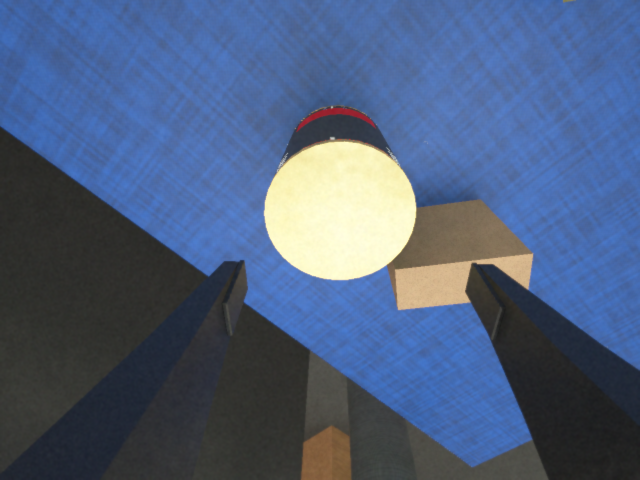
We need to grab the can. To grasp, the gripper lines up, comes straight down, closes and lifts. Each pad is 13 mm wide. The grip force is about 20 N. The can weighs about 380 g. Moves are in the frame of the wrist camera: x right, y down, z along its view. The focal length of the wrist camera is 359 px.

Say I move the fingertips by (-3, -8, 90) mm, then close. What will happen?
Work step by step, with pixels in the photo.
Open fingertips: (271, 247) and (402, 249)
Their height above the table: 79 mm
Way in: clear.
The fingers overlap it by 31 mm from their tips.
They meet a corner or a slope.
That's too steep for friction to hold.
Answer: It slips out as the fingers close.

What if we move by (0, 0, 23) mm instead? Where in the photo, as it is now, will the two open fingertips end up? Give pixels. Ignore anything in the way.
(257, 269) and (445, 271)

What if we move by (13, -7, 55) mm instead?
(293, 250) and (449, 251)

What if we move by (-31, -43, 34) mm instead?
(194, 172) and (369, 173)

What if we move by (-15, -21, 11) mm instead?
(214, 218) and (417, 220)

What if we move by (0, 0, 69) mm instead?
(271, 262) and (416, 264)

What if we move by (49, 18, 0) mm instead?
(381, 322) and (604, 326)

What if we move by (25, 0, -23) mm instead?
(313, 281) and (583, 285)

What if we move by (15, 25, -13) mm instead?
(285, 354) and (530, 359)
